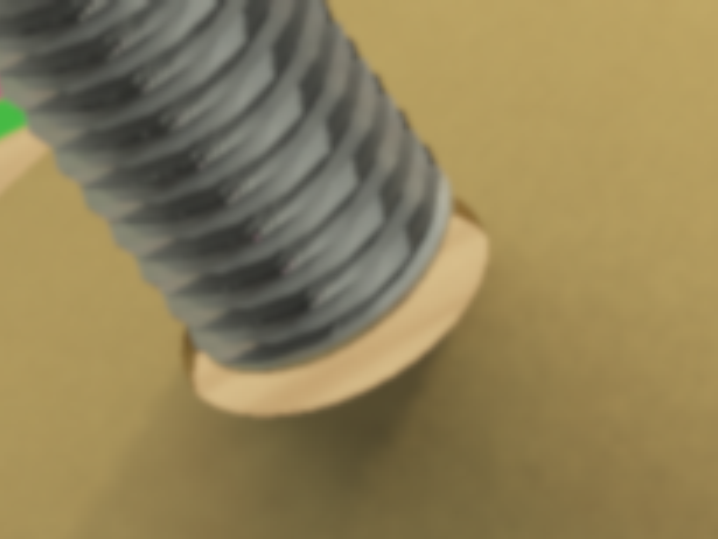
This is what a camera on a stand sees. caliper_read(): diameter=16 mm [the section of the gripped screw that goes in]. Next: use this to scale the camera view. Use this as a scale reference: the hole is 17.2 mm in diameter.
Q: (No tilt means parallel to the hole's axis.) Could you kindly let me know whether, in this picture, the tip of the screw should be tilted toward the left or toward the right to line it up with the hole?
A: The tip should be tilted toward the left.
